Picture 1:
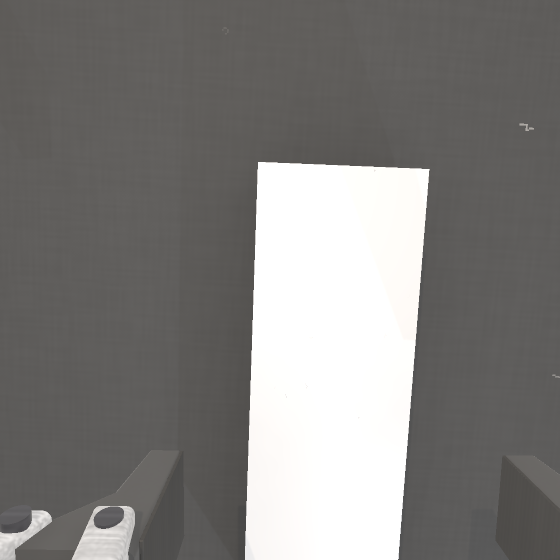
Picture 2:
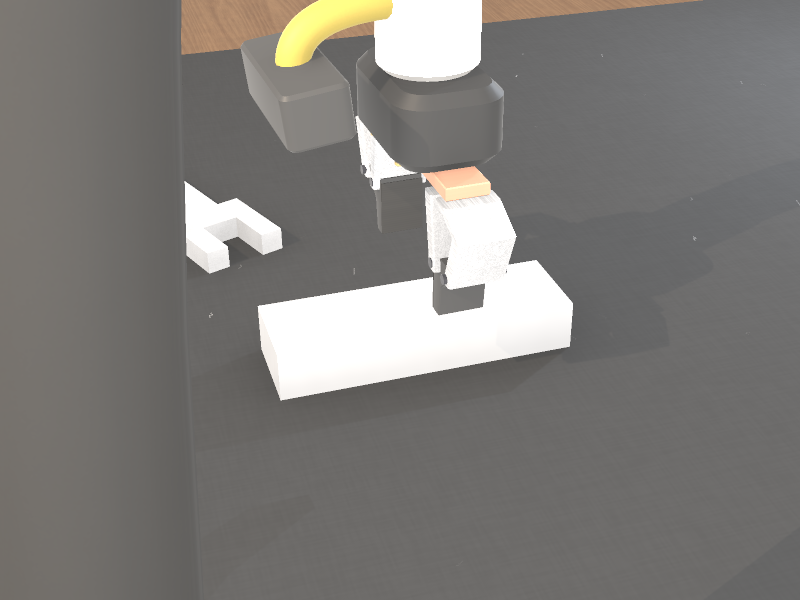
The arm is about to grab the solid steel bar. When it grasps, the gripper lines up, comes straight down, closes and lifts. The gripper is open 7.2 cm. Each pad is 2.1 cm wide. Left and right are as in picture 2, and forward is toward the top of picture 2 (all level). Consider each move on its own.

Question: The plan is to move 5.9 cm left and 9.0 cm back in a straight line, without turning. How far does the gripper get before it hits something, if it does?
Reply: All the way

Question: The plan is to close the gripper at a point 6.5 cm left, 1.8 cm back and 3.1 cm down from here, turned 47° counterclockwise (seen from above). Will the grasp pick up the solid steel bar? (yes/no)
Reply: no

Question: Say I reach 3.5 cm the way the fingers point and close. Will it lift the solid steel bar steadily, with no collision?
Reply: Yes

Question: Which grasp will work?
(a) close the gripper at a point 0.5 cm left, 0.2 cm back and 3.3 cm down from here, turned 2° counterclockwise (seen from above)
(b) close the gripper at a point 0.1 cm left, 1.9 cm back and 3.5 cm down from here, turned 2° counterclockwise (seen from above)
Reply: (a)
